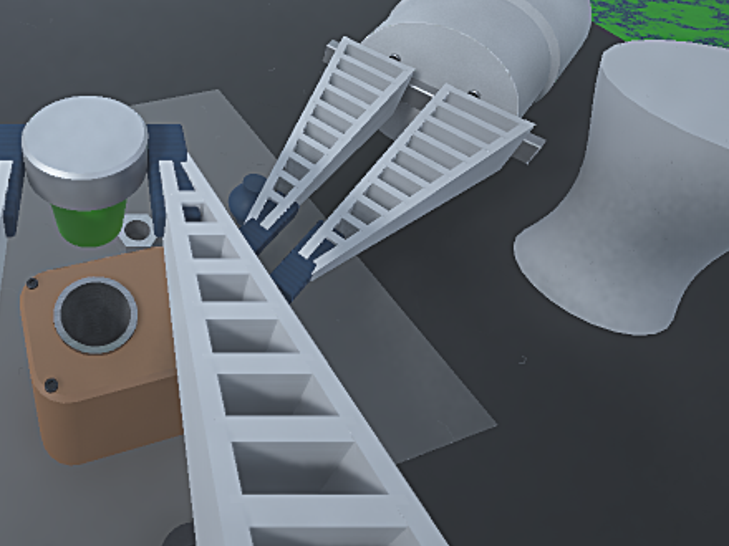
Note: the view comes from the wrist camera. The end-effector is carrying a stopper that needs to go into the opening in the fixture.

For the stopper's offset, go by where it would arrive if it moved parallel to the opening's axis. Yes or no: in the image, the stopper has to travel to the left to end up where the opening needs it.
No
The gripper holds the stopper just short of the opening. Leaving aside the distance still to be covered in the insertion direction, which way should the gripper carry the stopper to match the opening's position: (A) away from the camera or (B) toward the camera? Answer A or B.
B
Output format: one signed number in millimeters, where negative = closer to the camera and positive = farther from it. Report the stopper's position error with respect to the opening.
4.0
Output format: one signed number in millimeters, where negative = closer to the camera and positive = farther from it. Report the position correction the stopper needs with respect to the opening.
-4.0
